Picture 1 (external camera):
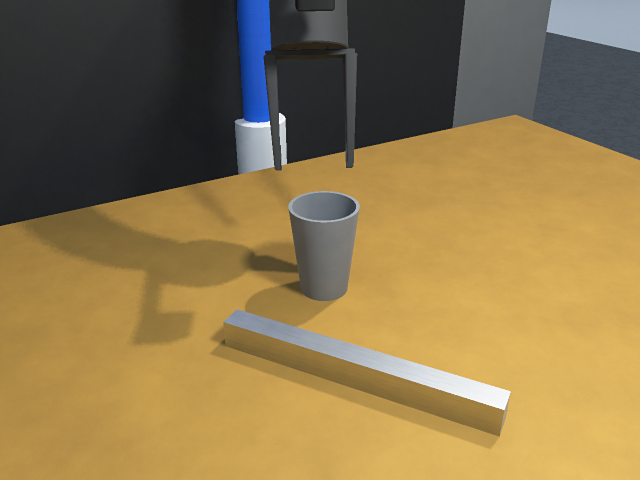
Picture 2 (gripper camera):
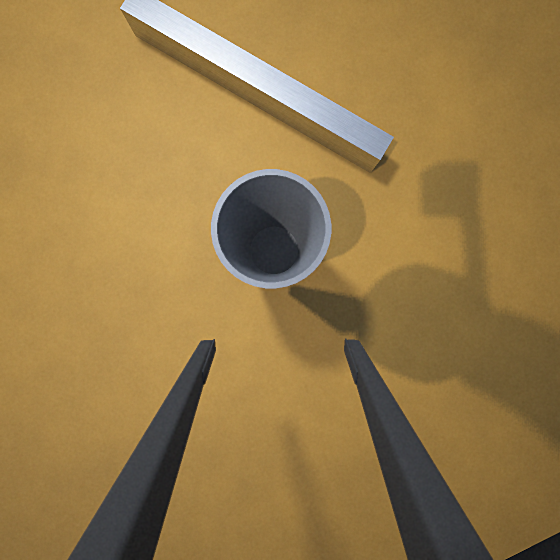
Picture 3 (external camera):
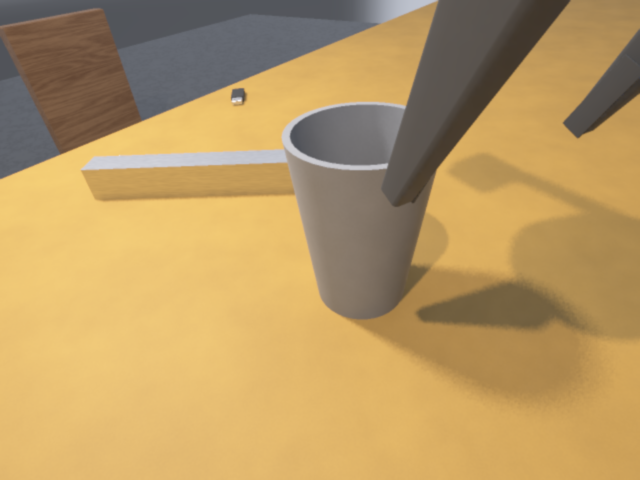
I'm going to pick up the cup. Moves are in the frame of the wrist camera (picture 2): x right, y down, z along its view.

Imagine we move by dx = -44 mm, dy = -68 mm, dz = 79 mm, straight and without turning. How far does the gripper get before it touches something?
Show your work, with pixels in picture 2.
Path of the gripper's tip: (279, 344) to (224, 238)
Height above the table: 109 mm to 33 mm
After 57 mm, a finger hits the cup at (298, 276).
Answer: About 57 mm

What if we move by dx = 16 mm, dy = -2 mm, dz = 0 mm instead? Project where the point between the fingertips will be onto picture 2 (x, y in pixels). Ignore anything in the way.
(309, 340)

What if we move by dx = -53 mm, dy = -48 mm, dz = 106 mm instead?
(219, 265)
